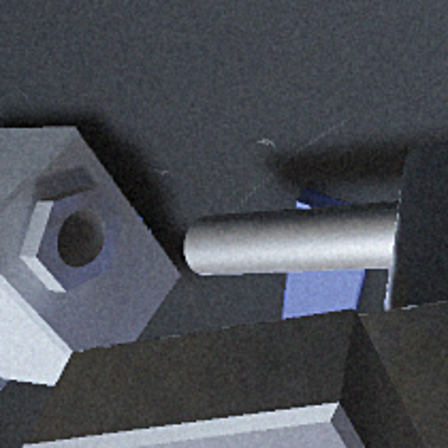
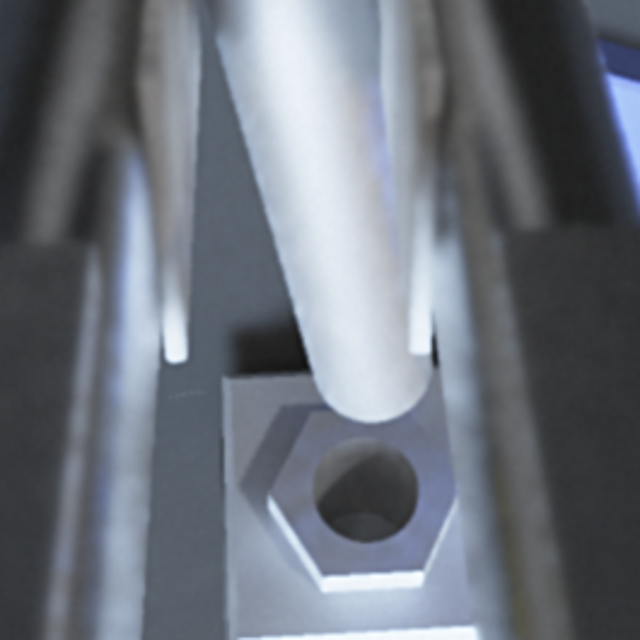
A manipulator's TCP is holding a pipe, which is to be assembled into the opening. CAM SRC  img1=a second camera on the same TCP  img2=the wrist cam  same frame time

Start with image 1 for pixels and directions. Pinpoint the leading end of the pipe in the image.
(206, 244)
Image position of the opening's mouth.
(82, 237)
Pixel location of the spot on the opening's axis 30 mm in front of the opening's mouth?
(192, 243)
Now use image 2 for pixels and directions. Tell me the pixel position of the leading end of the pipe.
(372, 364)
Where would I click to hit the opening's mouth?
(365, 489)
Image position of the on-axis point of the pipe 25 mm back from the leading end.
(345, 240)
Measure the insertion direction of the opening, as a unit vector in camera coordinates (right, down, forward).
[0.03, 0.63, 0.77]
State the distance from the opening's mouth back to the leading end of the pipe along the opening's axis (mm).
33.7
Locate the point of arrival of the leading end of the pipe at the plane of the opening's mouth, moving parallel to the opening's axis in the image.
(365, 489)
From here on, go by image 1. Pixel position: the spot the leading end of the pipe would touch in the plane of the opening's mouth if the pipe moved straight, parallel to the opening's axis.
(82, 238)
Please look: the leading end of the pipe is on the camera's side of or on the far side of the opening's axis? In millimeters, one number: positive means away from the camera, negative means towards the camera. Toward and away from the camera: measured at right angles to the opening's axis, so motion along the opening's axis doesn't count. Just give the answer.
0.0
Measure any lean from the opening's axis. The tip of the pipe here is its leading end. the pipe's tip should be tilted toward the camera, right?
yes
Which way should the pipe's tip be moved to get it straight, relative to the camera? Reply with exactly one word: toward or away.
toward
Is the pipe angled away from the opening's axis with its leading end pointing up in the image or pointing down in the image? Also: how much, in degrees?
5° down
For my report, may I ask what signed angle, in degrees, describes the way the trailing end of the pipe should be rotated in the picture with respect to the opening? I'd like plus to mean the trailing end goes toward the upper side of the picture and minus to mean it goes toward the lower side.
-5°
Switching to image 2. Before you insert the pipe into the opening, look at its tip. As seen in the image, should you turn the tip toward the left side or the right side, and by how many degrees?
The left side, 7 degrees
